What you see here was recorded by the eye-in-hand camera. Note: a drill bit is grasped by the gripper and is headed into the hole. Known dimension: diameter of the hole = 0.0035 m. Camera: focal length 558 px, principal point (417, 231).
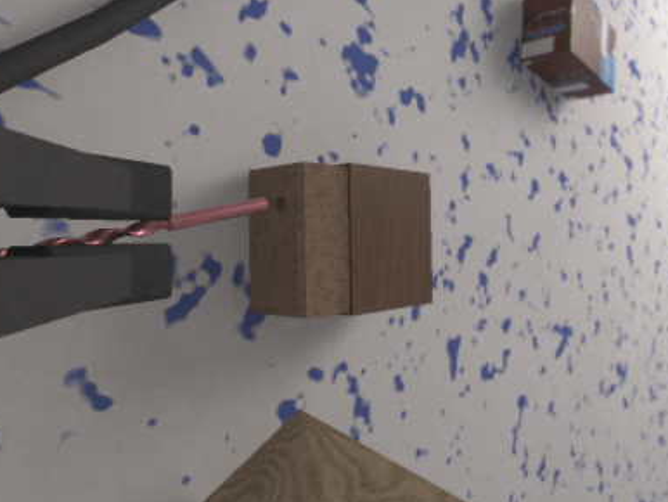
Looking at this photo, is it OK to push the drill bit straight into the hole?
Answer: No. Tilt the drill bit's tail end 12° toward the top of the picture, pivoting on its leading end. Move the drill bit 6 mm further from the camera. Then push it straight in.
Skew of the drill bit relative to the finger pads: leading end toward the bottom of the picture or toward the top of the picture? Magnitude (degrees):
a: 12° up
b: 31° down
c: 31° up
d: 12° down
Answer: a
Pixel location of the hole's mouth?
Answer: (280, 204)
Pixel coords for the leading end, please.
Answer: (264, 204)
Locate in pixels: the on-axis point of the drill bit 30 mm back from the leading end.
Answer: (126, 232)
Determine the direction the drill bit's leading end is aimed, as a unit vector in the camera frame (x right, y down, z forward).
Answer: [0.61, -0.21, 0.77]
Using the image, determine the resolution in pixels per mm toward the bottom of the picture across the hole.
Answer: 4.2
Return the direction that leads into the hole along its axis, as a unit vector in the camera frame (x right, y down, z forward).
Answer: [0.63, 0.00, 0.78]
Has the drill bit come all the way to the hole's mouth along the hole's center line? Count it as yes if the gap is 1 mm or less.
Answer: No
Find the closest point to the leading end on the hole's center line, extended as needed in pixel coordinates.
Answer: (248, 203)
